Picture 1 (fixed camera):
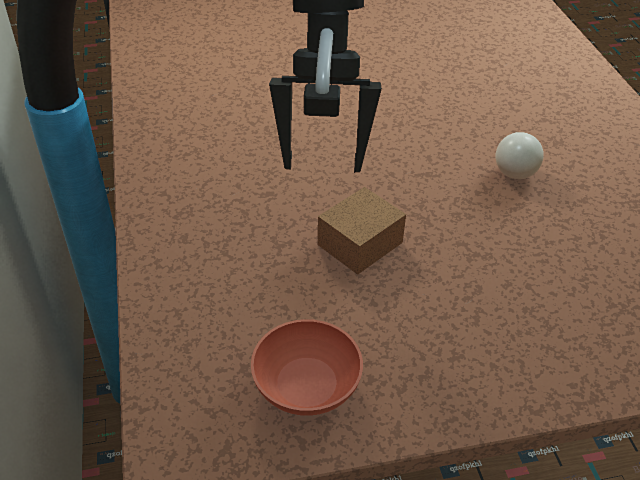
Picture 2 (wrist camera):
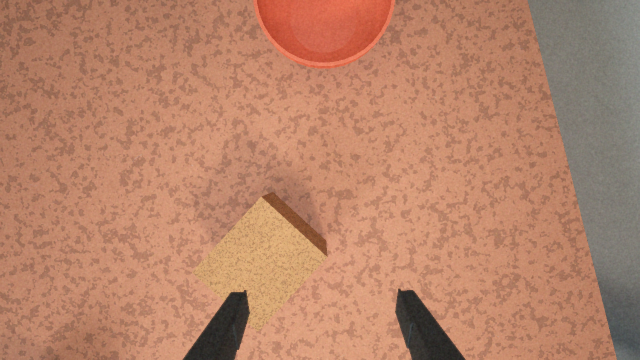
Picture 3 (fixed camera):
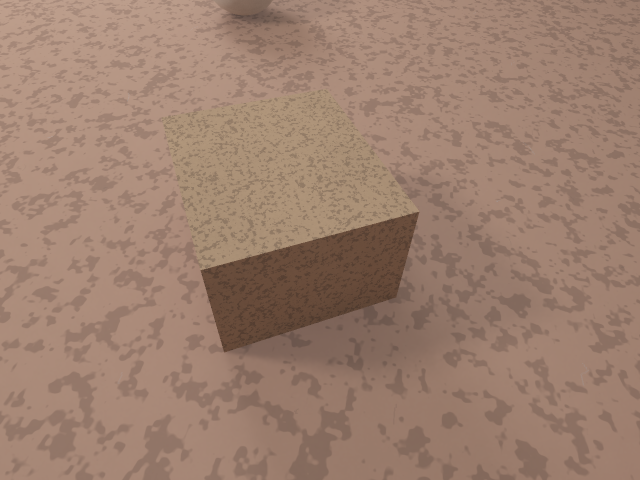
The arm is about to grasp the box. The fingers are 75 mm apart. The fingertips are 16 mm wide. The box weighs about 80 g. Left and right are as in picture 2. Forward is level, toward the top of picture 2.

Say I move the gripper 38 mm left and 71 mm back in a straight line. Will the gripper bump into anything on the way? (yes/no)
no
